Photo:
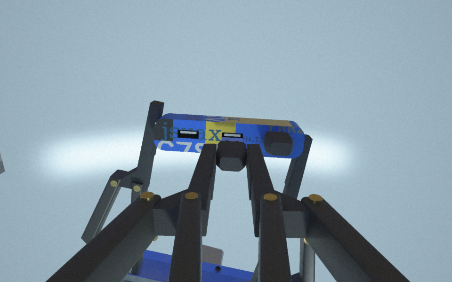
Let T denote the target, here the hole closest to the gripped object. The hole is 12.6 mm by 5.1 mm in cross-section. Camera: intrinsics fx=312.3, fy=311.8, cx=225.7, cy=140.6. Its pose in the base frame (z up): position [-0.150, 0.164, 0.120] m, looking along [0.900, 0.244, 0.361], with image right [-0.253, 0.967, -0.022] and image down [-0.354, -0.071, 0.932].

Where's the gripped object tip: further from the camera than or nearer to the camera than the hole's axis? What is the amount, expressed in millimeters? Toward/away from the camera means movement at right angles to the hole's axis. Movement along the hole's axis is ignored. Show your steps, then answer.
Tip at (232, 141), hole at (232, 137)
Gap along the axis ≈ 8.3 mm
Pushed straight in, it lands at (232, 137)
Its miss has a component of 0.2 px further from the camera
Scale that way ≈ 1.62 px/mm
Offset = 0.2 / 1.62 = 0.1 mm
Final answer: Further, 0.1 mm
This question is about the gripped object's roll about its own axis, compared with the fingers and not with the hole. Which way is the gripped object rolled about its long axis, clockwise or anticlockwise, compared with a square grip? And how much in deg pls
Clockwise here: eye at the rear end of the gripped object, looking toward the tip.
Clockwise, 3 deg
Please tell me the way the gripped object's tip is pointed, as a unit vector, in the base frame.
[0.96, 0.29, -0.01]
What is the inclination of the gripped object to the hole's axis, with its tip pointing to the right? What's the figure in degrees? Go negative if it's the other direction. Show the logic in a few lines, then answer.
Tip at (232, 141)
30 mm back along its center line: (230, 164)
If it were straight, that would be at (231, 159)
The difference has a component of 0.0 px to the right
At about 2.1 px/mm, that's 0.0 / 2.1 = 0.0 mm
Its rear end leans asin(0.0 / 30) = 0° that way
Final answer: 0
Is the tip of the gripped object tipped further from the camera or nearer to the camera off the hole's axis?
Nearer
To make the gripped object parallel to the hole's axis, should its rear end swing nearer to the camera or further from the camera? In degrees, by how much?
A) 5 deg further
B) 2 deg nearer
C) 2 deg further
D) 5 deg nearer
D
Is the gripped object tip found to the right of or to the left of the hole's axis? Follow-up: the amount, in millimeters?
Right, 0.1 mm
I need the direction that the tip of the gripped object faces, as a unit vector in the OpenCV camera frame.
[0.04, -0.37, 0.93]
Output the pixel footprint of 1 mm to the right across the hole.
1.7
